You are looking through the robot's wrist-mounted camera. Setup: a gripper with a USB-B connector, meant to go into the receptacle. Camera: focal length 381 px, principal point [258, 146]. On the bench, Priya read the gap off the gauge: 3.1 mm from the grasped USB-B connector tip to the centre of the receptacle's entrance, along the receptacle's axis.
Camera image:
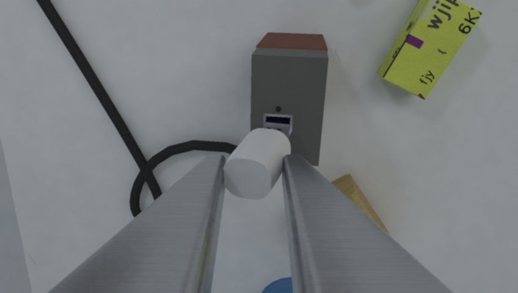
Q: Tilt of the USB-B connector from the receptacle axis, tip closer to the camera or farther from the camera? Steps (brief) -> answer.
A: Tip at [277, 133]
30 mm back along its center line: [250, 173]
If it were straight, that would be at [270, 171]
The difference has a component of 5.8 px farther from the camera
At about 3.26 px/mm, that's 5.8 / 3.26 = 1.8 mm
Its tail end leans asin(1.8 / 30) = 3° that way, so its tip points closer to the camera
Answer: Closer
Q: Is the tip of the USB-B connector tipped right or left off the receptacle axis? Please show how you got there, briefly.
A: Tip at [277, 133]
30 mm back along its center line: [250, 173]
If it were straight, that would be at [270, 171]
The difference has a component of 19.1 px left
At about 3.67 px/mm, that's 19.1 / 3.67 = 5.2 mm
Its tail end leans asin(5.2 / 30) = 10° that way, so its tip points right
Answer: Right
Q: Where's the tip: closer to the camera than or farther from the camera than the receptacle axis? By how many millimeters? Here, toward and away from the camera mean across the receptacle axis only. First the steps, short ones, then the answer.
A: Tip at [277, 133], receptacle at [277, 127]
Gap along the axis ≈ 3.1 mm
Pushed straight in, it lands at [278, 129]
Its miss has a component of 2.5 px farther from the camera
Scale that way ≈ 2.68 px/mm
Offset = 2.5 / 2.68 = 0.9 mm
Answer: Farther, 0.9 mm
